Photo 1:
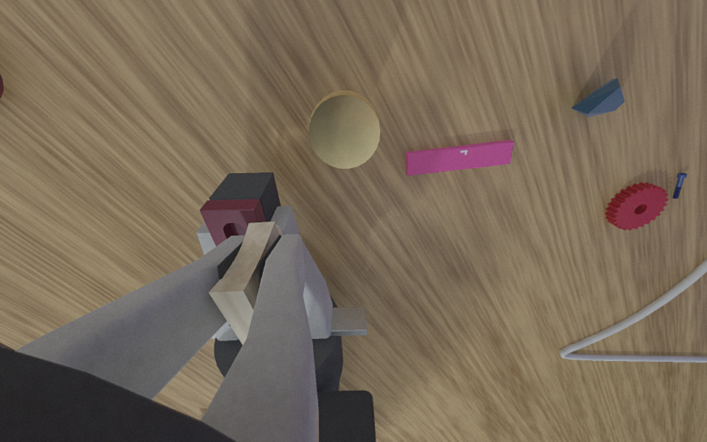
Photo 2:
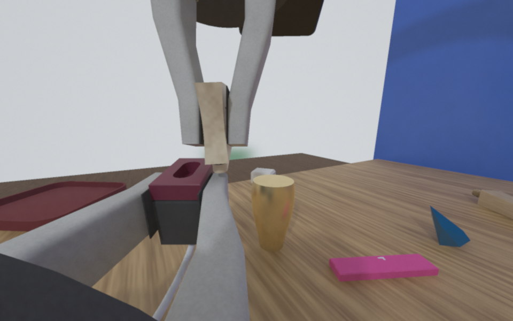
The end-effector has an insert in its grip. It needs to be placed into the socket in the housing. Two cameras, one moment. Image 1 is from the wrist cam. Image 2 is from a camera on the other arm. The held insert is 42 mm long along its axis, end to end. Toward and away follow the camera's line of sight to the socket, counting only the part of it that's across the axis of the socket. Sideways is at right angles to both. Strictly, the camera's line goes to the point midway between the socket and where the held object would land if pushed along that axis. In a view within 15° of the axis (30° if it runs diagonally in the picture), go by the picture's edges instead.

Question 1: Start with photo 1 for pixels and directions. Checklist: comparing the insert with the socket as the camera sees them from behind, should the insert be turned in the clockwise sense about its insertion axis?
Yes

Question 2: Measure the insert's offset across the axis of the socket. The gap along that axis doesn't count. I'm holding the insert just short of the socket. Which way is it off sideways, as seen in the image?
Right.

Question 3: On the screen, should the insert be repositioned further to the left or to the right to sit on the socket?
It should be repositioned further to the left.

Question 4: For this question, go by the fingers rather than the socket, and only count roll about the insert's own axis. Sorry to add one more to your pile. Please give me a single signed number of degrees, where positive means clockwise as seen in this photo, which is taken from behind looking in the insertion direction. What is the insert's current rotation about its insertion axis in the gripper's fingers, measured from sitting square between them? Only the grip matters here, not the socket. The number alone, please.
-4

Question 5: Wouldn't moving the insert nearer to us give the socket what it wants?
No

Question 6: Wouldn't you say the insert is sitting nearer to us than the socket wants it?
Yes

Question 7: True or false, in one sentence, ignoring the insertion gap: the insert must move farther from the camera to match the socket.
True, it must move farther from the camera.

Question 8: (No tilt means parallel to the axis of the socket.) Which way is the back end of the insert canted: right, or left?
It's canted left.
